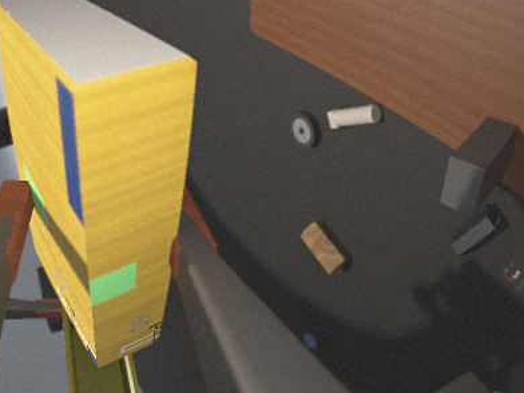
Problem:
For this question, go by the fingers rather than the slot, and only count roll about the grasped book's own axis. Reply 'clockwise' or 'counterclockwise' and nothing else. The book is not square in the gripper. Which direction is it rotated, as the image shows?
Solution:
counterclockwise
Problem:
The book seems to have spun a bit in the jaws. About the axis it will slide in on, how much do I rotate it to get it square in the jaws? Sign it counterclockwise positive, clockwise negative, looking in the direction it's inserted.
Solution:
-24°
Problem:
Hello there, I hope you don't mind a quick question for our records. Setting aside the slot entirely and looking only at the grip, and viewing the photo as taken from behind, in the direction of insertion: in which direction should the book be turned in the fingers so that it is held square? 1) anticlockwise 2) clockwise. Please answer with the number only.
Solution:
2
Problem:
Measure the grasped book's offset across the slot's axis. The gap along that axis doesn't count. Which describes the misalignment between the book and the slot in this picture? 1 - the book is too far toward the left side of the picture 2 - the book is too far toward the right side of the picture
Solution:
1
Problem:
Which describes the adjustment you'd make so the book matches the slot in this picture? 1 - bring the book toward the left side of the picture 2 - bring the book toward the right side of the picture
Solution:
2
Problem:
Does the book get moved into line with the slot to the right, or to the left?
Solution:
right
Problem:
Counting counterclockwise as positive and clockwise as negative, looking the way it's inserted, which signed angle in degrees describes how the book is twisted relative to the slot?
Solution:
19°
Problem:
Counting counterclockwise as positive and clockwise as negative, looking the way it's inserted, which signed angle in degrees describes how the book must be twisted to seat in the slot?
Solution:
-19°
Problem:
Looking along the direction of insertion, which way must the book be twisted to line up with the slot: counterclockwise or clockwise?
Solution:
clockwise
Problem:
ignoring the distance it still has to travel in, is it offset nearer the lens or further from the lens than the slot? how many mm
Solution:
nearer the lens, 2.4 mm
